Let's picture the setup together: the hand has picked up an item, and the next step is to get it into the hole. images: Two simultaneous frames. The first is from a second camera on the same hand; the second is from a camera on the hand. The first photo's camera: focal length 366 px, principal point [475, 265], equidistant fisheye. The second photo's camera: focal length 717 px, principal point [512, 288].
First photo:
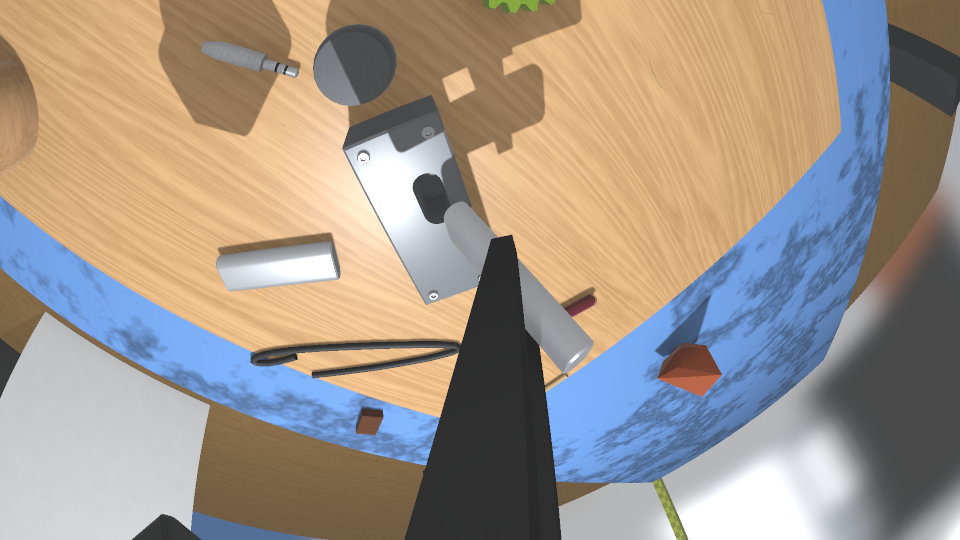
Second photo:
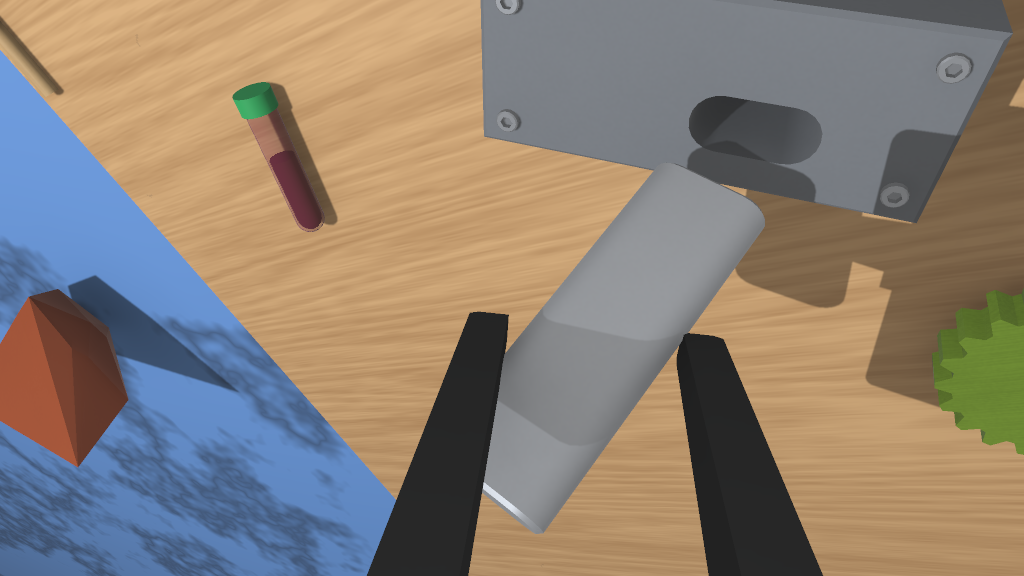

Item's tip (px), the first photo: [457, 221]
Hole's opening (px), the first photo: [432, 199]
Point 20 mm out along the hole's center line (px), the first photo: [439, 230]
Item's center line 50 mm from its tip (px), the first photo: [557, 335]
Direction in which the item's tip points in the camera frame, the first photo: [-0.58, -0.68, 0.45]
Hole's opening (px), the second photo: [753, 130]
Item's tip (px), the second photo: [710, 194]
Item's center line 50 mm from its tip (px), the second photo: [523, 437]
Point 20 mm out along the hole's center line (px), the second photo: [739, 198]
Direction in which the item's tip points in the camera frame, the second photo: [0.61, -0.73, 0.29]
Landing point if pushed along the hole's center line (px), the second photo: [721, 155]
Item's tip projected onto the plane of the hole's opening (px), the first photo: [451, 203]
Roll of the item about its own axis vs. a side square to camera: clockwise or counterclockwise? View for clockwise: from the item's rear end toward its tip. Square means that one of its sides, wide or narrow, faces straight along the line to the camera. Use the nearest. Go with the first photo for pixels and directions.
Clockwise
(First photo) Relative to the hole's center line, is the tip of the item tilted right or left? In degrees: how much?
Left, 21 degrees
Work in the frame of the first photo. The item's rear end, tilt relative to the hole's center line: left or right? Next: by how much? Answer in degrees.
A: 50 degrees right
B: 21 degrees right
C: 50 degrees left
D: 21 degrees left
B
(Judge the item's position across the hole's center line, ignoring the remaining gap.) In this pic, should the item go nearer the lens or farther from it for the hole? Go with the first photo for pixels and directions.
Nearer
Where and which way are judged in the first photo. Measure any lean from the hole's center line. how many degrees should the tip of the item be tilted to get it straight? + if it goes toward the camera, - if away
-19°
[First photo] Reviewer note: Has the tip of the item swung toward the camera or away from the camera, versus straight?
The tip has swung 19° toward the camera.
